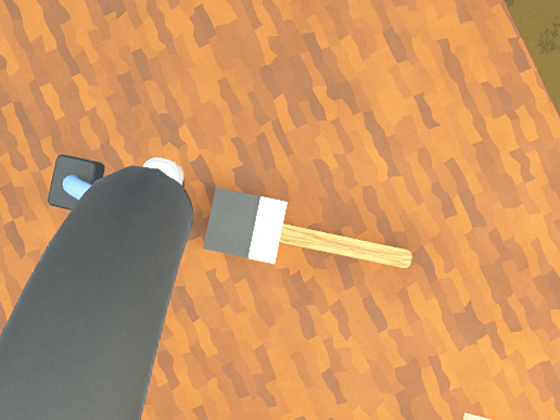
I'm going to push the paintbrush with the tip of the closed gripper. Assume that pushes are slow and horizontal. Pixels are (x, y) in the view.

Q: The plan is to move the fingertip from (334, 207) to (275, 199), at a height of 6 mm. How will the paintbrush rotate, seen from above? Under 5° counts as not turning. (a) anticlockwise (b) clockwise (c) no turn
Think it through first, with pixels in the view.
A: In the view, it goes mostly left.
The center of mass is at (282, 232).
The push's line passes above the center of mass.
Pushing left, above the center of mass, turns it counterclockwise.
Answer: a
